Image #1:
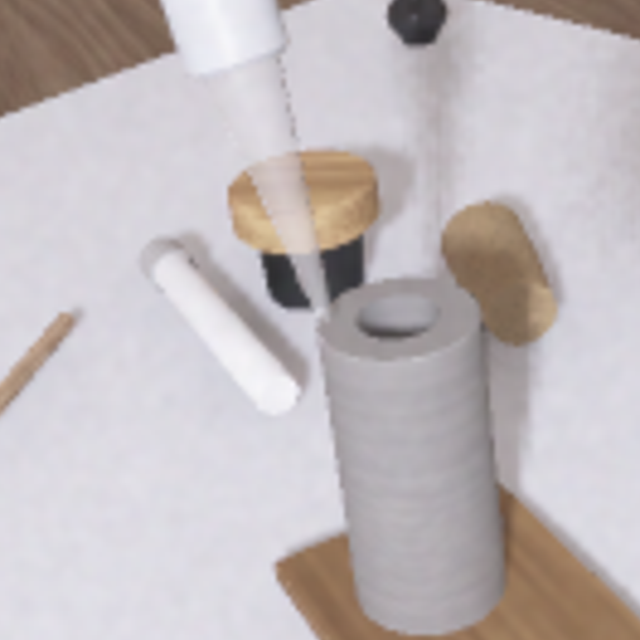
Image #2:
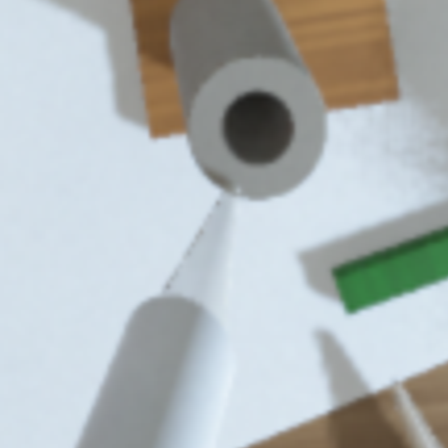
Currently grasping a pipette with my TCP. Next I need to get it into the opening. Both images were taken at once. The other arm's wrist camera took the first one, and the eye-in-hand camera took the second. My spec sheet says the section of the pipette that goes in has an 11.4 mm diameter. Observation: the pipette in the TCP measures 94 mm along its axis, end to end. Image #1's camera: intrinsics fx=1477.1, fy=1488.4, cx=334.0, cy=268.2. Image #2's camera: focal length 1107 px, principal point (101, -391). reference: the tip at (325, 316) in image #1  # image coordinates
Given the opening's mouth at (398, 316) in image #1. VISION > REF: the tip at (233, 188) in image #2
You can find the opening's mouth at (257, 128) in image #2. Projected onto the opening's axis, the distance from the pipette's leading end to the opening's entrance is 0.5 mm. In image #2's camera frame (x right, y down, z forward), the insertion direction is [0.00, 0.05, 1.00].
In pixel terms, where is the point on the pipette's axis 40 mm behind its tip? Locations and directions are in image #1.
(236, 52)
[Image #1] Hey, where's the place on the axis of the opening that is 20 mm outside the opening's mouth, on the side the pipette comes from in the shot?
(382, 192)
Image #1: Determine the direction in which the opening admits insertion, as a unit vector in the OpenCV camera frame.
[0.13, 0.87, 0.47]
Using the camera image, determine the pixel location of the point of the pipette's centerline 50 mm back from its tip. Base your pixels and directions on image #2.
(158, 410)
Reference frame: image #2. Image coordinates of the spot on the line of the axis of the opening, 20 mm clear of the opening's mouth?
(276, 182)
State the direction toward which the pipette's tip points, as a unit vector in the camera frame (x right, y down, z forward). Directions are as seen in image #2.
[0.30, -0.06, 0.95]
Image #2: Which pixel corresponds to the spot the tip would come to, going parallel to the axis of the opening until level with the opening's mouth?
(232, 187)
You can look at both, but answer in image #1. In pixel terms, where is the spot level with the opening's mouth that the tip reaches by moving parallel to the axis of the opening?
(326, 320)
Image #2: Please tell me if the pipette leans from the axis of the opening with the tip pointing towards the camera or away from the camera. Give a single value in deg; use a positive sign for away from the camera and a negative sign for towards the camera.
-1
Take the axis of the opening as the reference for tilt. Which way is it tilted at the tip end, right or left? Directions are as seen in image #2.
right
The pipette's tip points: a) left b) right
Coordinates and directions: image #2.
b
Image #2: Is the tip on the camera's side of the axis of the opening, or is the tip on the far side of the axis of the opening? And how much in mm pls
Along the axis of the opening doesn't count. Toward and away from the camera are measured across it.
far side, 8.1 mm
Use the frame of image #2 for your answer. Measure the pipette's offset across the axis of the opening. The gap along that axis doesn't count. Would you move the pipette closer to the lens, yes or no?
Yes
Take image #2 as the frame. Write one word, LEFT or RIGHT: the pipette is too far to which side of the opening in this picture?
LEFT
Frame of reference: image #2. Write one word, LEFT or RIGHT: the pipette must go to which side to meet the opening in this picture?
RIGHT
